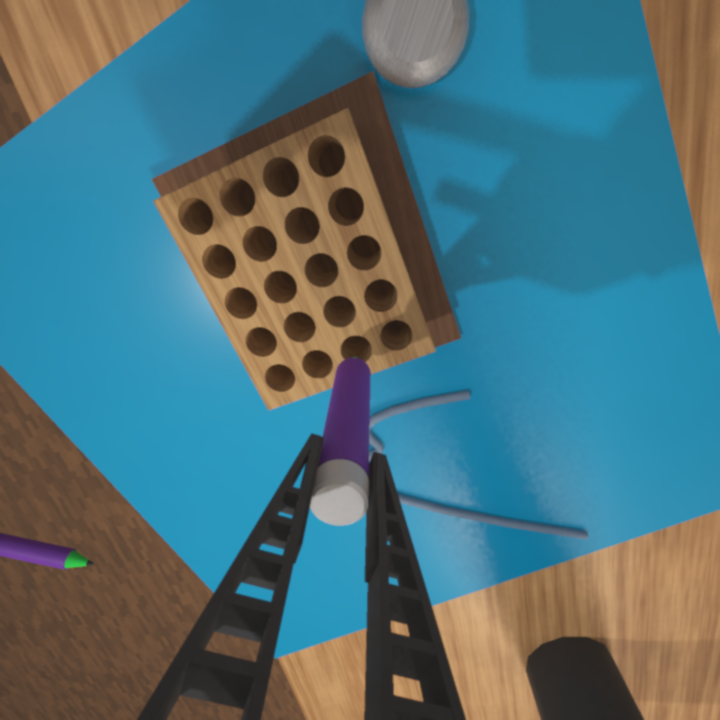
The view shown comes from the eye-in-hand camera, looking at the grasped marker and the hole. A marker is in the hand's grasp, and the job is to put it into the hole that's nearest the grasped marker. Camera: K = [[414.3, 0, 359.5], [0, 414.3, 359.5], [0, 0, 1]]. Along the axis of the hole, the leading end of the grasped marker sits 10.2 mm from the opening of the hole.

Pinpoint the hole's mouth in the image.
x=356, y=350
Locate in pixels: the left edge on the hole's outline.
x=340, y=348
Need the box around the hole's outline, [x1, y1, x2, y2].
[340, 335, 372, 364]
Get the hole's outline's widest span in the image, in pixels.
32 px
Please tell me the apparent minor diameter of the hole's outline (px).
29 px
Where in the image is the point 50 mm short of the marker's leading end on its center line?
x=349, y=408
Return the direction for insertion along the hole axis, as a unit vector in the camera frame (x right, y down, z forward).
[0.03, -0.38, 0.92]
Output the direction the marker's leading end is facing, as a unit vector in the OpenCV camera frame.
[0.03, -0.38, 0.92]
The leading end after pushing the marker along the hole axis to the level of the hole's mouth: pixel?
x=356, y=350
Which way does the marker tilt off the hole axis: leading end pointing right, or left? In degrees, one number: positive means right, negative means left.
0
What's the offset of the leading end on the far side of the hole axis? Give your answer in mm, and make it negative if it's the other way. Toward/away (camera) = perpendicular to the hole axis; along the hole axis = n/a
-0.1
